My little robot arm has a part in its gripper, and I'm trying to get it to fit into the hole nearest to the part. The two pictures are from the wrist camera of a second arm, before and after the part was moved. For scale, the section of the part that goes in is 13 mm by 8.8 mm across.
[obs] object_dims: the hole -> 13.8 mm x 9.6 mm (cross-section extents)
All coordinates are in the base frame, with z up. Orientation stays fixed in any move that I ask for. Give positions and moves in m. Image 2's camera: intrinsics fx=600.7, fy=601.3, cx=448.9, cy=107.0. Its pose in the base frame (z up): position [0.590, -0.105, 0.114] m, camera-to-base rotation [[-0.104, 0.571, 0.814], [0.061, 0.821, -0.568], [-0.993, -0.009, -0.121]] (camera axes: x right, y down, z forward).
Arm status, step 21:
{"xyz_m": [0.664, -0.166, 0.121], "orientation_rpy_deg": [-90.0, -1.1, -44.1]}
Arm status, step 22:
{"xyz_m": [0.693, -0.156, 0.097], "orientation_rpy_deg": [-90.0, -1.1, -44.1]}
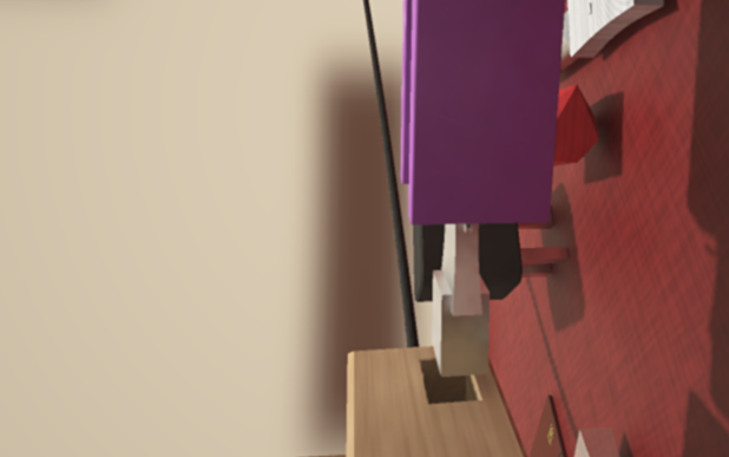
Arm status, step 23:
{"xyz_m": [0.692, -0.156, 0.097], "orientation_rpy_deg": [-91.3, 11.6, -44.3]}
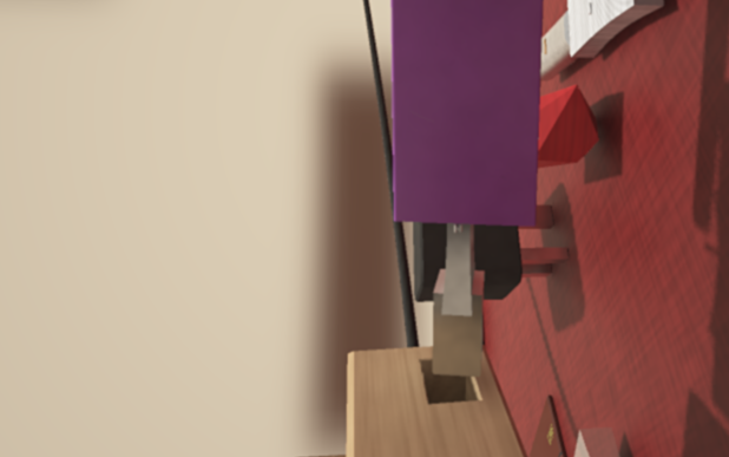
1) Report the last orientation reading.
[-91.3, 11.6, -44.3]
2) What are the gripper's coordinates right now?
[0.692, -0.156, 0.097]
